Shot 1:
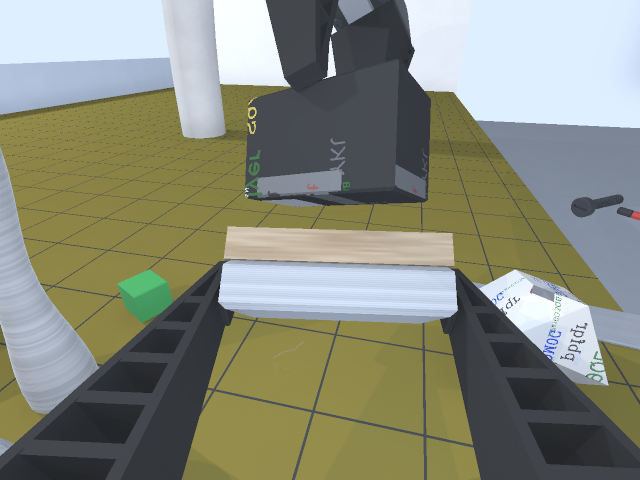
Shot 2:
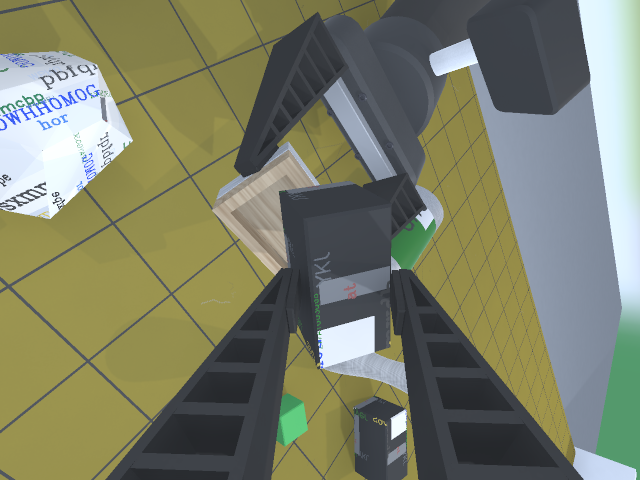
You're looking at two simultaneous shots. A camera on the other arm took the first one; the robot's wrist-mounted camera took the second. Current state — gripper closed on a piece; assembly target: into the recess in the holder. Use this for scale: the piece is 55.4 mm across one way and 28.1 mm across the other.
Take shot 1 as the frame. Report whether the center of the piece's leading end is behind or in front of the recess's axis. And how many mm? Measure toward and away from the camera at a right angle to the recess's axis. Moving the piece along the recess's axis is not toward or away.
in front, 9 mm
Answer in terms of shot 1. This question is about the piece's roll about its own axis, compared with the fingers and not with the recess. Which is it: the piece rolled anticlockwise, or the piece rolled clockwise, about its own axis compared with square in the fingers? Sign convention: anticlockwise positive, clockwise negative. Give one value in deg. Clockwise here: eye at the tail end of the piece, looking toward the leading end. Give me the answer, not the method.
3
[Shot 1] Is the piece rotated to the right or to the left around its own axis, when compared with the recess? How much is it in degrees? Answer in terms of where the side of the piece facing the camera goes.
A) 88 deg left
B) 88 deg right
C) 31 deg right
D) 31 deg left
D
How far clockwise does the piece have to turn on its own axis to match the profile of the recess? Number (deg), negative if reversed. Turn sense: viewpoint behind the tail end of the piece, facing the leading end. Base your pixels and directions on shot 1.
-31
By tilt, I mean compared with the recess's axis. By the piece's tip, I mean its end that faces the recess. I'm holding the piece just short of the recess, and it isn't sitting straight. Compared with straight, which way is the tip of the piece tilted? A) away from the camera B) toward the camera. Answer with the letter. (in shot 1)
A
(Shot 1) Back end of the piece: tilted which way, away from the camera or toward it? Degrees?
Toward the camera, 16°
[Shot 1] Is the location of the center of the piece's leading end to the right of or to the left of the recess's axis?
left
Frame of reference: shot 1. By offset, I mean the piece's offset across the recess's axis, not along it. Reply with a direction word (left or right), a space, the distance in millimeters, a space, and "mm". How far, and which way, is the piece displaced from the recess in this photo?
left 2 mm
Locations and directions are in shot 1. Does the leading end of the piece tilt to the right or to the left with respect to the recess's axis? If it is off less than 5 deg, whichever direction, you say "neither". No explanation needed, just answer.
neither
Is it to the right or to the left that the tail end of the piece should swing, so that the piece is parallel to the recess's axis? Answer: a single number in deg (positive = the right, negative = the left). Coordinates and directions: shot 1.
0
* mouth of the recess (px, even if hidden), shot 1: (338, 247)
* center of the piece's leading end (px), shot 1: (333, 200)
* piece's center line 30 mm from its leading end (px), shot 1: (336, 112)
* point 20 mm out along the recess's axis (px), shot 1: (340, 194)
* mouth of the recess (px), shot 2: (297, 241)
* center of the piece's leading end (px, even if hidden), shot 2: (319, 251)
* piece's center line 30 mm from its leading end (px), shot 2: (347, 285)
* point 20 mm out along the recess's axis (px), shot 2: (299, 267)
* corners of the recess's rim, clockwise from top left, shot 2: (230, 212), (286, 174), (356, 265), (307, 294)
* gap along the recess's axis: 14 mm
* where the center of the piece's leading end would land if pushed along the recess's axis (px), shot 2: (316, 234)
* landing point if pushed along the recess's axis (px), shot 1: (332, 239)
